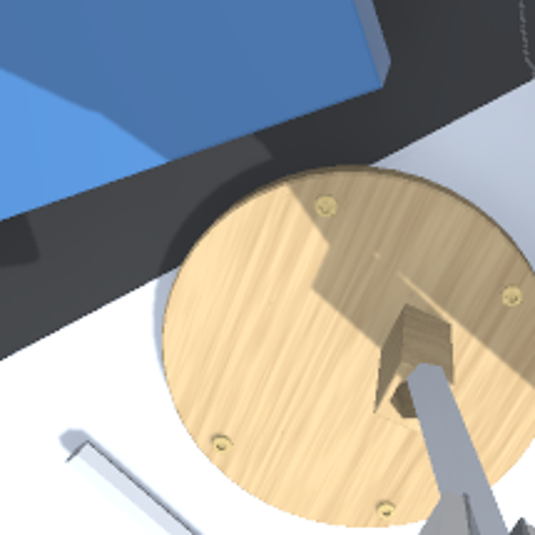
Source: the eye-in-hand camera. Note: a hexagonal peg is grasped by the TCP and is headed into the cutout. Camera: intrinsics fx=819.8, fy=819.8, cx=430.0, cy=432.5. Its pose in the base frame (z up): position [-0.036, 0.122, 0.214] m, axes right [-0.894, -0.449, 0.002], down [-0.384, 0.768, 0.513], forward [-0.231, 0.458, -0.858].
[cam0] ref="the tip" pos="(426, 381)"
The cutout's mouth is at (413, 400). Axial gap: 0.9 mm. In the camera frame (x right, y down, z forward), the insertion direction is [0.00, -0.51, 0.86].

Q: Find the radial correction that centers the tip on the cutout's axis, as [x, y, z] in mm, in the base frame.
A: [0.4, 6.2, 0.0]
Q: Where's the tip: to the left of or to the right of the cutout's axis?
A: right
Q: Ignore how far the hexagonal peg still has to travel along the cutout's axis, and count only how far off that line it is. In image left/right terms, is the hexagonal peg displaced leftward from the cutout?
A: No
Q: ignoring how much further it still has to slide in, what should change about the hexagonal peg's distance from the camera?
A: make it farther
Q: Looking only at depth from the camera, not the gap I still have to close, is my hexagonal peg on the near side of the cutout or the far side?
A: It's on the near side.
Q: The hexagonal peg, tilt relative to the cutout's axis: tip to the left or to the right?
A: left
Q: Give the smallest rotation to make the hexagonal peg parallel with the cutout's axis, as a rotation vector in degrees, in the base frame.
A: [-8, 5, 0]
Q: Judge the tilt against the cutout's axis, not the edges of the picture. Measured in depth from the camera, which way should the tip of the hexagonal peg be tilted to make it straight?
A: Toward the camera
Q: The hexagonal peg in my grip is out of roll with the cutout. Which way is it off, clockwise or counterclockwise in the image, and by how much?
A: Clockwise, by 17°.
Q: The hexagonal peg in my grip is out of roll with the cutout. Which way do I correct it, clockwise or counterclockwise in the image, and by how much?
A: Counterclockwise, by 17°.
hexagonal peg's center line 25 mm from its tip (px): (442, 427)
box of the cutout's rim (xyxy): [390, 380, 436, 418]
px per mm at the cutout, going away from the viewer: 3.7
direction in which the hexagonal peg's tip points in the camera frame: [-0.13, -0.43, 0.89]
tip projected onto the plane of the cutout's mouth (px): (426, 379)
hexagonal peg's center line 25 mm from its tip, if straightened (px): (426, 437)
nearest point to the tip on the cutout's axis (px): (413, 402)
